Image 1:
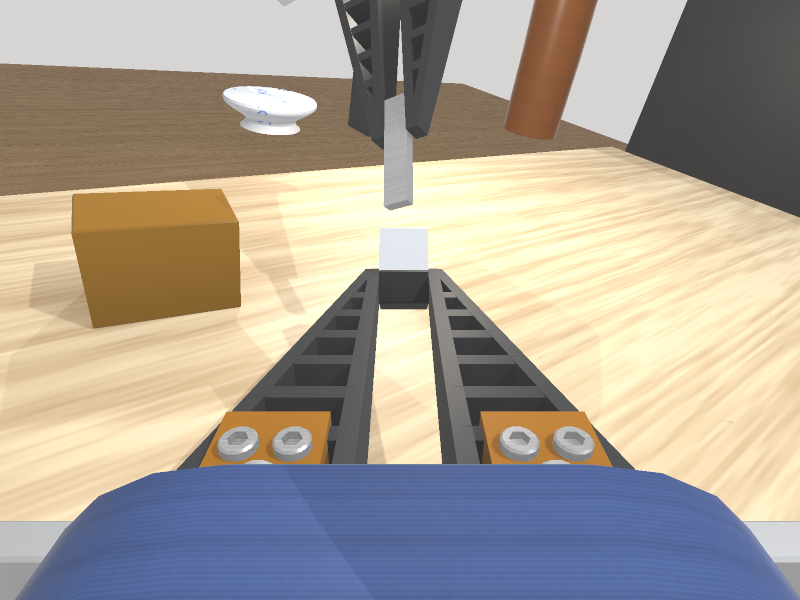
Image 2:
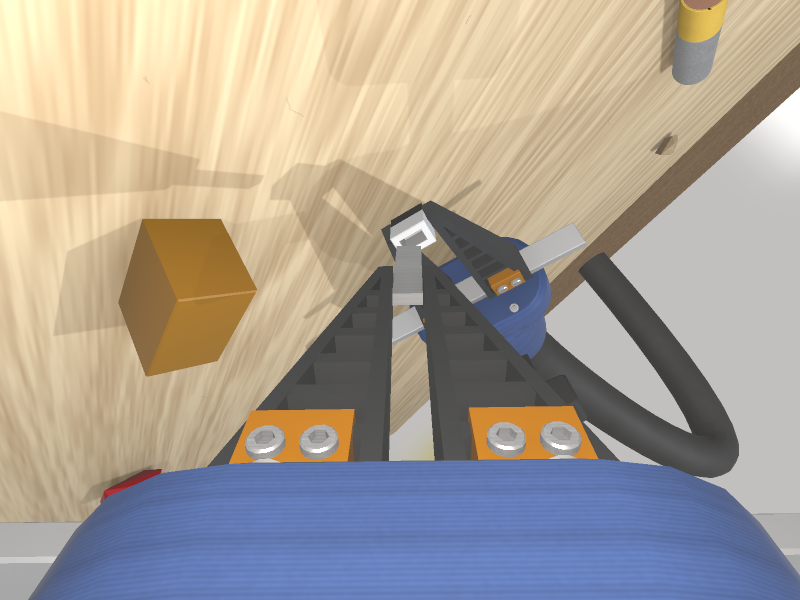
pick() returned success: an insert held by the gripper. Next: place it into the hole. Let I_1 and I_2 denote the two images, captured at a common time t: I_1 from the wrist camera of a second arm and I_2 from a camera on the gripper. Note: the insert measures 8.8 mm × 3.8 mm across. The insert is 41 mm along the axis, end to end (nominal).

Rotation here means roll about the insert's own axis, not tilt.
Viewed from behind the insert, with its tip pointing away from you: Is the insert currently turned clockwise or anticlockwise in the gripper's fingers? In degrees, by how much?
0 degrees
